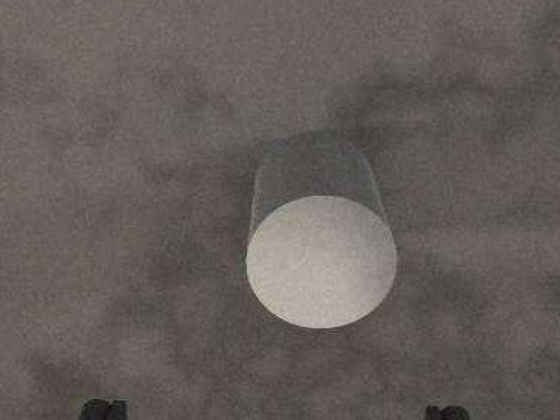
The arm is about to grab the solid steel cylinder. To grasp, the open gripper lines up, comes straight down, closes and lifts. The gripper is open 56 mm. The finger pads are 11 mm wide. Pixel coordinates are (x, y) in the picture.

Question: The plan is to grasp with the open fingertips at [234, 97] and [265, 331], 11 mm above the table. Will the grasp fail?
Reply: Yes
